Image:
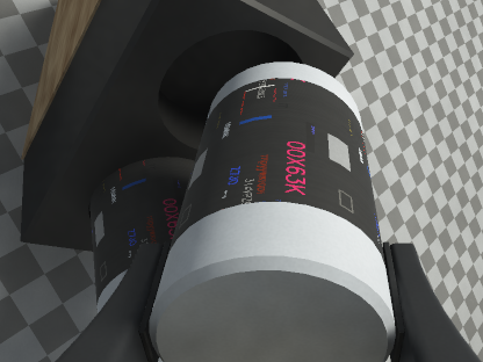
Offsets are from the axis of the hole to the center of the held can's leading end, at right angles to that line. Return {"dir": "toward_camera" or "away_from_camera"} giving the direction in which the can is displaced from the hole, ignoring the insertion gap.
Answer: {"dir": "away_from_camera"}
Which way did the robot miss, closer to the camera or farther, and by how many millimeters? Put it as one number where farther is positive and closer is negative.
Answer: +7 mm
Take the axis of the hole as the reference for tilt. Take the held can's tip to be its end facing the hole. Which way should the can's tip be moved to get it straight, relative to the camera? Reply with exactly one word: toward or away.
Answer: toward
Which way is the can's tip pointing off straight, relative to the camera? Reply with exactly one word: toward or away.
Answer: away
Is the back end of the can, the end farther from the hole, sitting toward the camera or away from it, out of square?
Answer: Toward the camera
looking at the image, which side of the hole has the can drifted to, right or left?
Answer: right
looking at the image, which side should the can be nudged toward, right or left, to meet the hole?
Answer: left
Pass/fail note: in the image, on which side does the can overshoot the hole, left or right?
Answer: Right
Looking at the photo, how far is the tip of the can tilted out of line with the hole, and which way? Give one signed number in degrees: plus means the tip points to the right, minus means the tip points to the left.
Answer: 15°
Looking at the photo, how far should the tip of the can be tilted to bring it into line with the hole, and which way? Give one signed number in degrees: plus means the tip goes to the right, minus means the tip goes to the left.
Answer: -15°
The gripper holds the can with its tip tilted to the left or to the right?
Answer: The tip is tilted to the right.
